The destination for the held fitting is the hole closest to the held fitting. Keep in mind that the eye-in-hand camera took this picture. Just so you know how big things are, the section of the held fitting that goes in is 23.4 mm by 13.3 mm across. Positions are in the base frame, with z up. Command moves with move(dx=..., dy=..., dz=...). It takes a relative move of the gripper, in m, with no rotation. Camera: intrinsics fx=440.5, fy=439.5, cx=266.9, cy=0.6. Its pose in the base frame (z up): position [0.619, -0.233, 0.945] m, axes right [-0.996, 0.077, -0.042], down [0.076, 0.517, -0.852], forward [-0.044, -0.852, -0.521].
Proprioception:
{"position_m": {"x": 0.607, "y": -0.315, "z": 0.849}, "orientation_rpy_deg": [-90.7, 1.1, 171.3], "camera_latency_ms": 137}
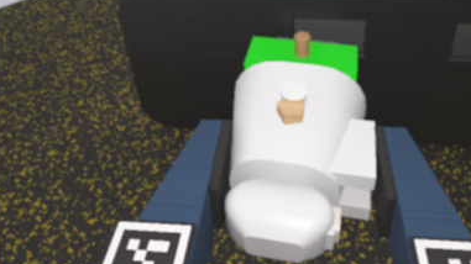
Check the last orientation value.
[-90.7, 1.1, 171.3]
